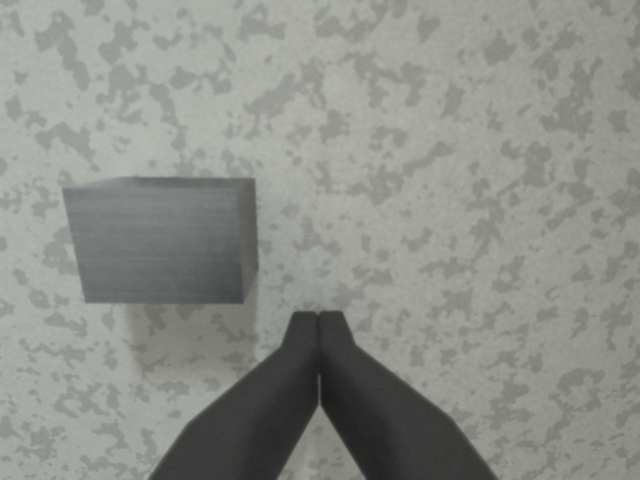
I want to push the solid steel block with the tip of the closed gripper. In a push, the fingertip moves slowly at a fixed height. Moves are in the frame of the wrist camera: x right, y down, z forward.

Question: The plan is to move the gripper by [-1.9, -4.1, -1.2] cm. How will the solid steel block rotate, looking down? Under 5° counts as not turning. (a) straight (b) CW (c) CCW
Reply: c

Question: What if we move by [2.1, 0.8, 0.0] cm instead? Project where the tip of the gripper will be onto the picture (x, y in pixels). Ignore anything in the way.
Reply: [385, 366]
